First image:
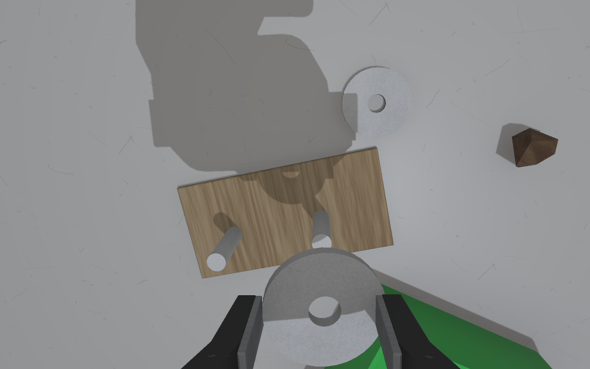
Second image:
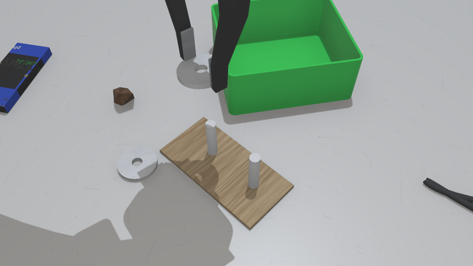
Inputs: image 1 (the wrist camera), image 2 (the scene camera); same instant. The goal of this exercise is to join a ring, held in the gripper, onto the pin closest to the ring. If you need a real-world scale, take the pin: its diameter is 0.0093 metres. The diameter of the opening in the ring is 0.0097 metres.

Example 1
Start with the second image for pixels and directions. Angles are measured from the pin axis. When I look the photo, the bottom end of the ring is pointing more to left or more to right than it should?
right

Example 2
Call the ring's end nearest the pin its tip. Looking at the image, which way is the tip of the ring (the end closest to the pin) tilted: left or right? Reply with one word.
right

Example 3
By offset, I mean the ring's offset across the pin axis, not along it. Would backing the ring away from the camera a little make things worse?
No

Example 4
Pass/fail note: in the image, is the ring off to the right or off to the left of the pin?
Off to the left

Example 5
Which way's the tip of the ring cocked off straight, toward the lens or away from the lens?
Toward
